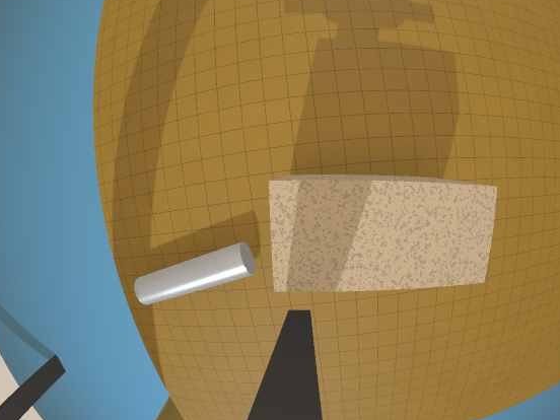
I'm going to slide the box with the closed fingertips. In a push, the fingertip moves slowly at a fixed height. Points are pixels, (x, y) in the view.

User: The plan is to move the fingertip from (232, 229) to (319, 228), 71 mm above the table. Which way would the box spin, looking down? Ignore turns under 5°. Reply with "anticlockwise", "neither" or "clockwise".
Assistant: neither
